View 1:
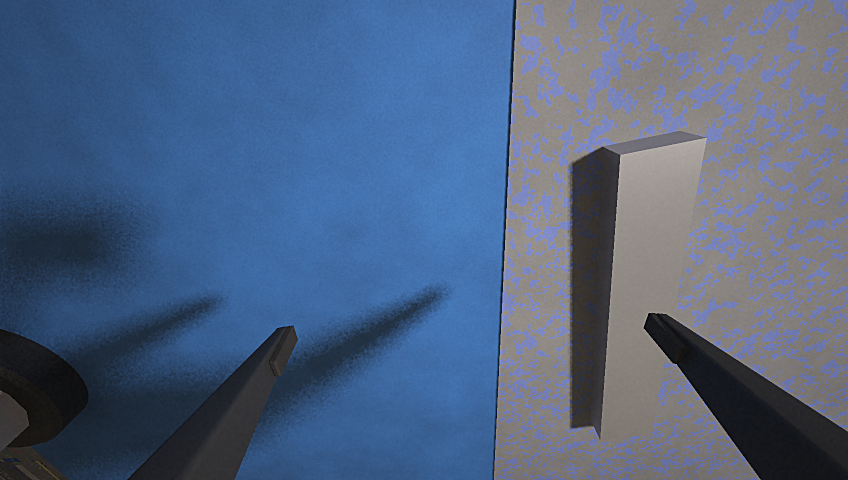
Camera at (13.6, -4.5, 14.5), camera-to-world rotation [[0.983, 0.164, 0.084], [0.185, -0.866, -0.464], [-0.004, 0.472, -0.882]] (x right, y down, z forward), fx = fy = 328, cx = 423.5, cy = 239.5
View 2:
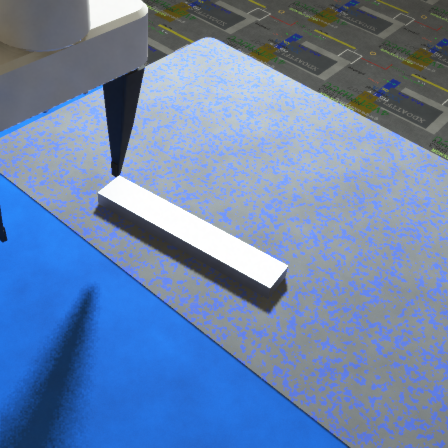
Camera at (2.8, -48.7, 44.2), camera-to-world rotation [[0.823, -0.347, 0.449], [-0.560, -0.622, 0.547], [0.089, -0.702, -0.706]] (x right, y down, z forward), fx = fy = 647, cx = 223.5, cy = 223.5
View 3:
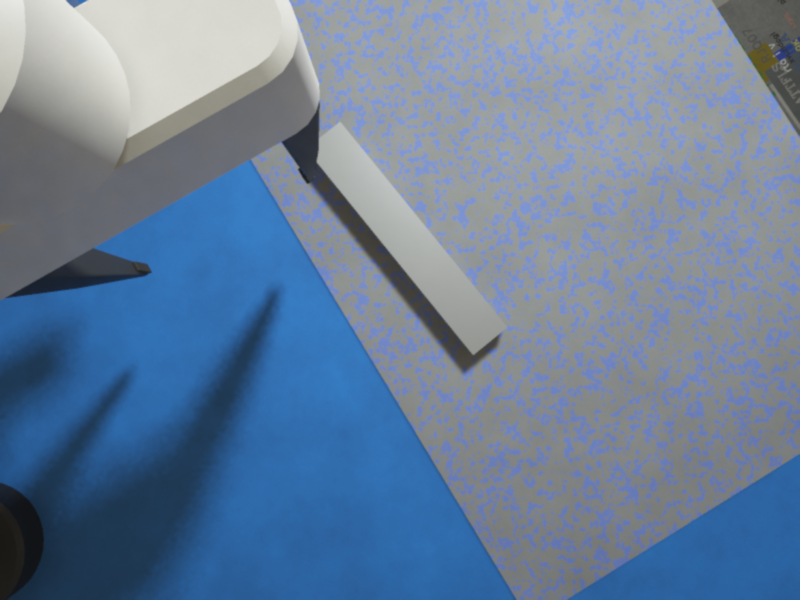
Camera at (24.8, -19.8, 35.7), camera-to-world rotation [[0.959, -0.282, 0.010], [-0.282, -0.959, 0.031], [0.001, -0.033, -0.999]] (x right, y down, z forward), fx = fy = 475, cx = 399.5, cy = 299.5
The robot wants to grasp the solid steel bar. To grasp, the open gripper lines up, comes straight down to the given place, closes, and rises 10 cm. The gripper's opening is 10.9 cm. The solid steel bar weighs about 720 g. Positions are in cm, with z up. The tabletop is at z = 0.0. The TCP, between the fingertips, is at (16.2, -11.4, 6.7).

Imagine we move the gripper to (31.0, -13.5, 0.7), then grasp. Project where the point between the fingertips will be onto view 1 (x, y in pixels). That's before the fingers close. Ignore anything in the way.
(711, 316)

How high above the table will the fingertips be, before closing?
0.7 cm

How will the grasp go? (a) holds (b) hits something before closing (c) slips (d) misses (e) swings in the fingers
b

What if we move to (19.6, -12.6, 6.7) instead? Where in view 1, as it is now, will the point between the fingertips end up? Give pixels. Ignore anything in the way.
(555, 366)

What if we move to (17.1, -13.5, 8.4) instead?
(485, 423)

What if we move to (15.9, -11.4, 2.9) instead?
(449, 260)

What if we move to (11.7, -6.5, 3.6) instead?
(355, 123)
